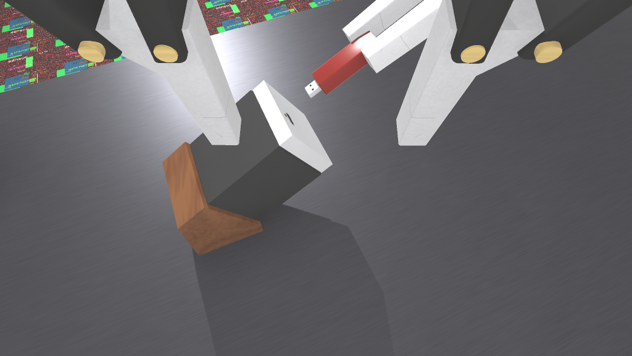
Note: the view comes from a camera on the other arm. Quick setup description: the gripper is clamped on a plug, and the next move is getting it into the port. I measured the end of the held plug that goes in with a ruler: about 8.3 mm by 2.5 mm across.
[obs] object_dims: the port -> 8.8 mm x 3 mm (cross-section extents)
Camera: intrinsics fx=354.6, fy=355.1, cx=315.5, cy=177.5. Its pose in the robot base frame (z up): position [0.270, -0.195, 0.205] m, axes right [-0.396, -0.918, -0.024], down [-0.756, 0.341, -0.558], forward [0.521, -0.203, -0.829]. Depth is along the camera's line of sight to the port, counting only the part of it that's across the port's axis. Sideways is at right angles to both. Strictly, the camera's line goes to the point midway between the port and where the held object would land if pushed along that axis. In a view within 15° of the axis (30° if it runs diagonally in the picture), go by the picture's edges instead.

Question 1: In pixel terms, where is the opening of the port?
(290, 118)
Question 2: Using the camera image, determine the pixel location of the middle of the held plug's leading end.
(307, 93)
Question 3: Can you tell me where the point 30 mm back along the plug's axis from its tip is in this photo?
(356, 55)
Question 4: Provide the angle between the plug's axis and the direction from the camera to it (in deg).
85.0°
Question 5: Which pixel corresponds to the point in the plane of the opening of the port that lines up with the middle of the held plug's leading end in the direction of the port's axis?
(284, 112)
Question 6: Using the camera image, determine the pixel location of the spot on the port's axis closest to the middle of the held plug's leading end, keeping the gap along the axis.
(313, 99)
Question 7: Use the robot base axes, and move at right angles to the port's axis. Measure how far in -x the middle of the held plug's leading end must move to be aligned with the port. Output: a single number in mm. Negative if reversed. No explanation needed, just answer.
1.8
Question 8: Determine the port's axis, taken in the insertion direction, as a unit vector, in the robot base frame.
[0.00, 0.85, -0.52]
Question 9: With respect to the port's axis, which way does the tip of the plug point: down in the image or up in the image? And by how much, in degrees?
up, 2.2°
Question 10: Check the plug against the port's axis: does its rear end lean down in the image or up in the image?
down
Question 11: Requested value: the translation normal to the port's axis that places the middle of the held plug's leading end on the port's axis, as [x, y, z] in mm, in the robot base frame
[-1.8, -2.2, -3.7]
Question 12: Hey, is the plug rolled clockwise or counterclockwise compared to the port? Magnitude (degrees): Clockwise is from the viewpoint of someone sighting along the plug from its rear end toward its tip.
Hard to tell from this view: probably between 27.0° clockwise and 1.0° counterclockwise. I'd look again from closer, or from another side.
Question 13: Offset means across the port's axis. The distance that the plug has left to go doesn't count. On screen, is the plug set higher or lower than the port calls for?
higher
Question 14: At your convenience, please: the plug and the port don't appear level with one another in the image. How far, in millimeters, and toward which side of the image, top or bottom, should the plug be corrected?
Toward the bottom, 4.3 mm
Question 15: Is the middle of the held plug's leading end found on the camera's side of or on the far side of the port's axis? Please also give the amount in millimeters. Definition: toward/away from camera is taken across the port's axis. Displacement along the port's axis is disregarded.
Unclear from this view: probably between 7.0 mm to the camera's side and 3.0 mm to the far side. A closer look or another angle would help.
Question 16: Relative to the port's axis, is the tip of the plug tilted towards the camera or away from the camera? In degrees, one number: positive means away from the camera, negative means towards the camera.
-2.7
